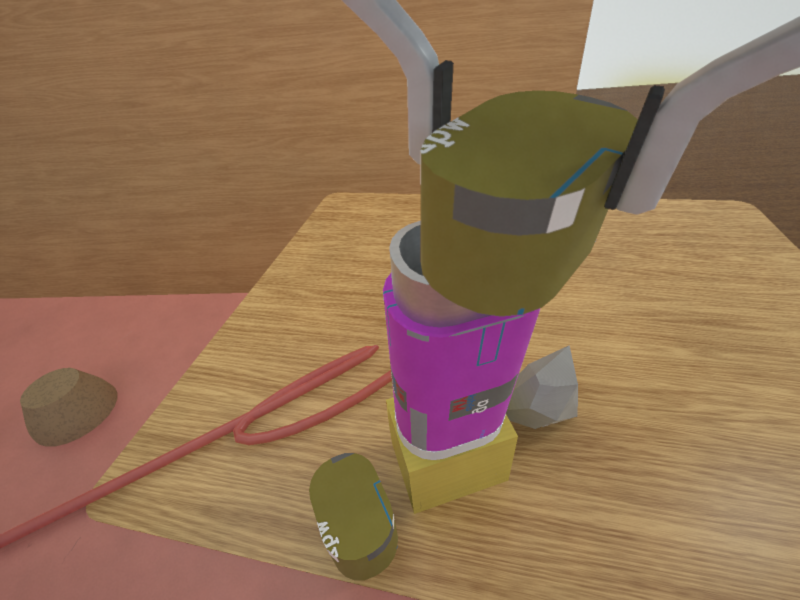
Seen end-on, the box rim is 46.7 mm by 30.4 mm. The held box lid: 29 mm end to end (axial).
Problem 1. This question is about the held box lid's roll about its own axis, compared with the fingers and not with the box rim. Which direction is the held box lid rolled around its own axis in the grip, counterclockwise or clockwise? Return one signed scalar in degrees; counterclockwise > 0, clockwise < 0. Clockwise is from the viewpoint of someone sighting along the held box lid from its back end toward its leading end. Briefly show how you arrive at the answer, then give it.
Across its leading end, its midline runs from [454, 222] to [573, 274]
Square in the fingers, that would run from [448, 228] to [577, 266]
So it's rolled about 11° clockwise
So: -11
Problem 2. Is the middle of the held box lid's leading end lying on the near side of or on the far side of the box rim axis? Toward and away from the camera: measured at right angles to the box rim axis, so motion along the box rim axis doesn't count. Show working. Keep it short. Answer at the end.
Leading end at [509, 246], box rim at [468, 242]
Gap along the axis ≈ 8.9 mm
Pushed straight on, it lands at [503, 272]
Its miss has a component of 25.1 px to the near side
Scale that way ≈ 2.28 px/mm
Offset = 25.1 / 2.28 = 11.0 mm
So: Near side
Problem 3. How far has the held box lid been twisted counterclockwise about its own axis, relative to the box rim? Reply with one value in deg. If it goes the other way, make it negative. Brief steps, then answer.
Across its leading end, its midline runs from [454, 222] to [573, 274]
Matched to the box rim, that would run from [480, 211] to [545, 290]
So it's rolled about 32° counterclockwise
So: 32
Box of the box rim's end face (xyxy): [389, 207, 547, 285]
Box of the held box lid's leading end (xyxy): [421, 195, 594, 317]
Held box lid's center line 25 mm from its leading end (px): [529, 152]
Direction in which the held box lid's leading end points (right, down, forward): [0.04, 0.69, 0.73]
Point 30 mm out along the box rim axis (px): [479, 142]
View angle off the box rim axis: 52°
